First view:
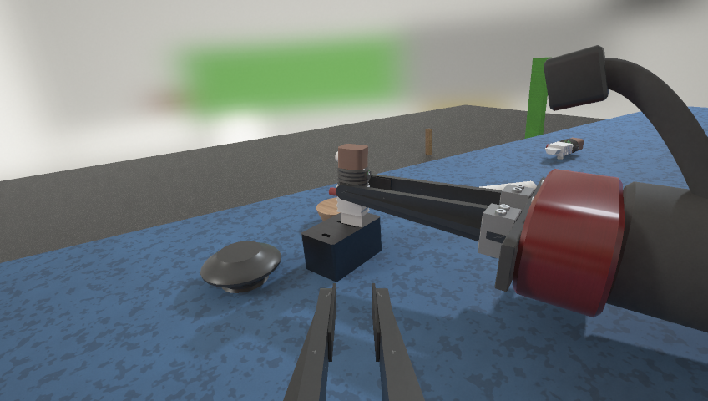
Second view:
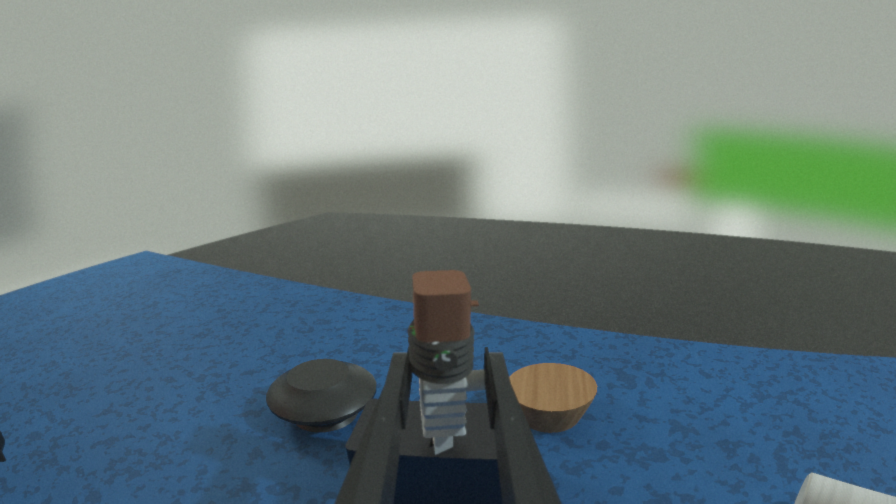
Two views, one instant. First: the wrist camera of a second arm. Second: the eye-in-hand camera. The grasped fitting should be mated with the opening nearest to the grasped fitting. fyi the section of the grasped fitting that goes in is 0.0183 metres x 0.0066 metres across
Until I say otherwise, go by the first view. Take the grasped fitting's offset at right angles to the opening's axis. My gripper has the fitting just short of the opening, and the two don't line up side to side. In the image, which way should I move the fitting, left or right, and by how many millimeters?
Left, 3.7 mm
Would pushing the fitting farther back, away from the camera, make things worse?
No
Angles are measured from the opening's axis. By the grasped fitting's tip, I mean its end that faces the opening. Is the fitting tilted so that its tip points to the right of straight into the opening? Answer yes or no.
no
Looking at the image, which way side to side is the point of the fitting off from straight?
Left
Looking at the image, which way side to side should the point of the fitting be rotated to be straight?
Right
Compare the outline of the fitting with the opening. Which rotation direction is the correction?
Clockwise
